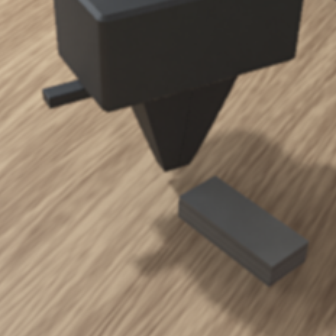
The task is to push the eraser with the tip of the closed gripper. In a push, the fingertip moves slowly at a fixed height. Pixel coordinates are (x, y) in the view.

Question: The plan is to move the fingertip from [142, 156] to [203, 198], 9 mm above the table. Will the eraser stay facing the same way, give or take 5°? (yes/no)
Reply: yes
